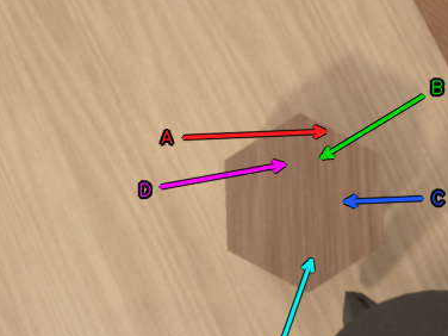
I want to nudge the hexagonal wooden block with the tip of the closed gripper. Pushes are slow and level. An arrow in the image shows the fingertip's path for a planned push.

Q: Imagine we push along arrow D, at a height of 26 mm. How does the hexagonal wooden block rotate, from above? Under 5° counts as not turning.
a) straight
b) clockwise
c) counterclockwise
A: b
